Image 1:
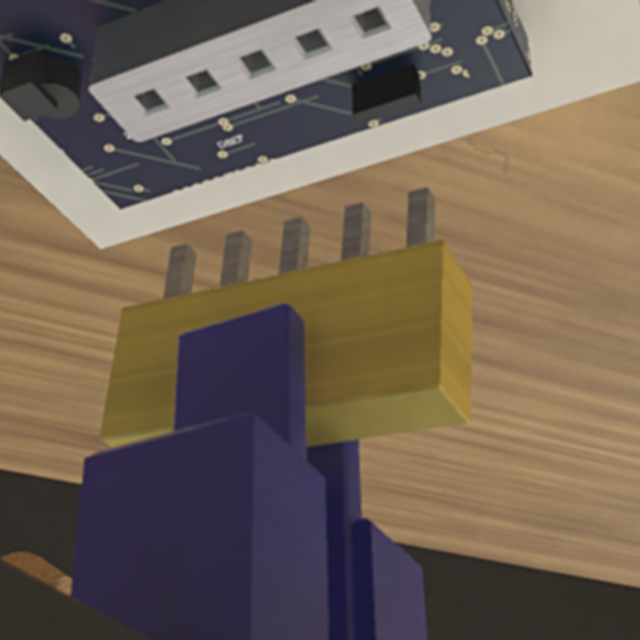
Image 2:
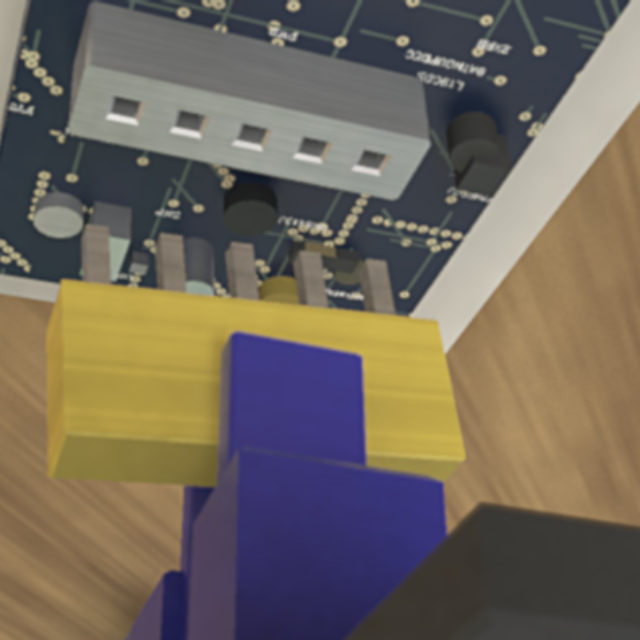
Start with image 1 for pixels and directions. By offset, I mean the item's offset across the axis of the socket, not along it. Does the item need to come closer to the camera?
Yes.

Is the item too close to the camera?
No.

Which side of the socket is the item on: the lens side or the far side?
the far side

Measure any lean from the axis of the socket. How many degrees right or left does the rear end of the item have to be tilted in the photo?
3° right.

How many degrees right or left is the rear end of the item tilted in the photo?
3° left.

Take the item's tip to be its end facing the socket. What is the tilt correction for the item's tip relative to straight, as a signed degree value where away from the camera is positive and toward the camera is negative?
+3°

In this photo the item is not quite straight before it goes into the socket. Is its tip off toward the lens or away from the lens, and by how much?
Toward the lens, 3°

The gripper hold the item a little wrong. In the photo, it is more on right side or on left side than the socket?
Right side

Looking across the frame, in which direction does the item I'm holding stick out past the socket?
To the right.

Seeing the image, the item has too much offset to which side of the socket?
The right
